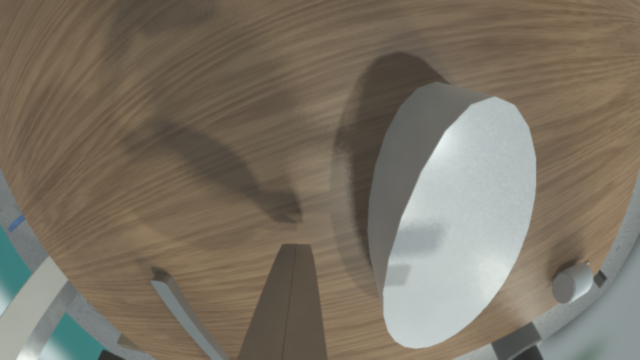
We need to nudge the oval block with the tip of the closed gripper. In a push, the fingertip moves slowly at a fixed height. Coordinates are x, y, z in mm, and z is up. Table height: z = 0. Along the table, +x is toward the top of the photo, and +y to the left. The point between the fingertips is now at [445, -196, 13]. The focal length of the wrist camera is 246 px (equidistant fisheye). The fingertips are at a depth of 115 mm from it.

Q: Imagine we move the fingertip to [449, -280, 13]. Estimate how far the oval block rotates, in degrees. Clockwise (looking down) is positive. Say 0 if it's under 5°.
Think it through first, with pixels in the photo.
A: The push goes from [296, 247] to [457, 234].
In the photo, it goes mostly right.
The center of mass is at [442, 245]. Projected to the push's height, it's at [437, 236].
The push's line passes through the center of mass.
Pushing right, through the center of mass, slides it with almost no turn.
Answer: 0

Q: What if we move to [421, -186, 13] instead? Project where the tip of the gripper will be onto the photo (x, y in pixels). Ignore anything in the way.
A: [281, 278]
